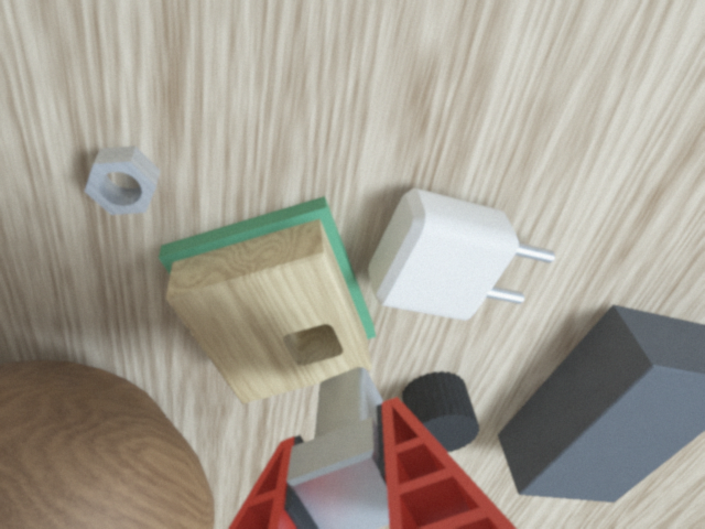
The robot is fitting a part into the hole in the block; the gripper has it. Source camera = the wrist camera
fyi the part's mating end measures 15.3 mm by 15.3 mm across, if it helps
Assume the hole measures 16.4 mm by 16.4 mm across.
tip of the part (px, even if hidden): (350, 392)
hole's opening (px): (313, 345)
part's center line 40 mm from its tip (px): (349, 493)
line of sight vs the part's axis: 35°
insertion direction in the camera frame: [-0.12, -0.65, 0.75]
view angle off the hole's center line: 49°
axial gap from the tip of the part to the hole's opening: 17.5 mm
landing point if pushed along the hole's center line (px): (344, 347)
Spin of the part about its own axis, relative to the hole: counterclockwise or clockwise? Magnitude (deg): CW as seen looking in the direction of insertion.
counterclockwise, 8°
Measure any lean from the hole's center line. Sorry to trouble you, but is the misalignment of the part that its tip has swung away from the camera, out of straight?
Yes
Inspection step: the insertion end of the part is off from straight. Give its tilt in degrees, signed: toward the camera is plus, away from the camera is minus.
-19°
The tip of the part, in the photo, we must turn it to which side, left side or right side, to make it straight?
left
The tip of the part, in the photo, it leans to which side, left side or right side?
right
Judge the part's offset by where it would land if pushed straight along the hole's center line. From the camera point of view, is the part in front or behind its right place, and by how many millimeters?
Behind, 3.0 mm
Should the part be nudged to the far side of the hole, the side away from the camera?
No
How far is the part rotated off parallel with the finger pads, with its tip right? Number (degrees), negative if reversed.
0
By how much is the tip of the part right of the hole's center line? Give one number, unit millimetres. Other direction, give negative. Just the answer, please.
9.7
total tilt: 20°
